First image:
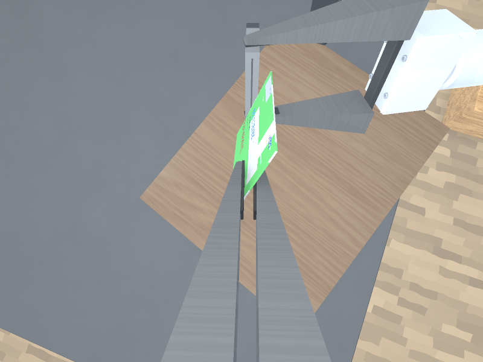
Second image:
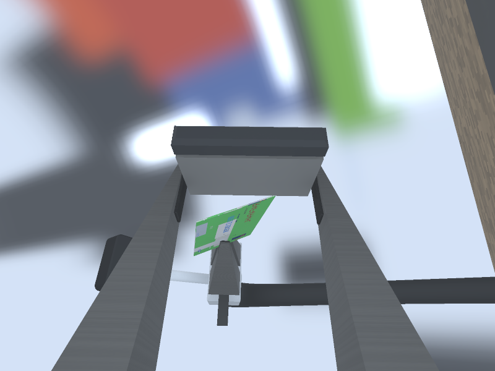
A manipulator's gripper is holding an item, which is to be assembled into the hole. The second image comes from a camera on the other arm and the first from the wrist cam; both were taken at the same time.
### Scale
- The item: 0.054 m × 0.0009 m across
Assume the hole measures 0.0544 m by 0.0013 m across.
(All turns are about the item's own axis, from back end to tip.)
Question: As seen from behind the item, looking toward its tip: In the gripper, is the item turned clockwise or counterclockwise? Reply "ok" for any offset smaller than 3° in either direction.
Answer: Clockwise
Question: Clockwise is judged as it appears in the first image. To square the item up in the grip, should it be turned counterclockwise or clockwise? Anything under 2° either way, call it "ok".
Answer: Counterclockwise
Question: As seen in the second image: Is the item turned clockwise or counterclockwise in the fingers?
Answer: Counterclockwise
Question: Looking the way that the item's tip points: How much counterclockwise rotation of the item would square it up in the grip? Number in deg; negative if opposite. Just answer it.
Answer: 25
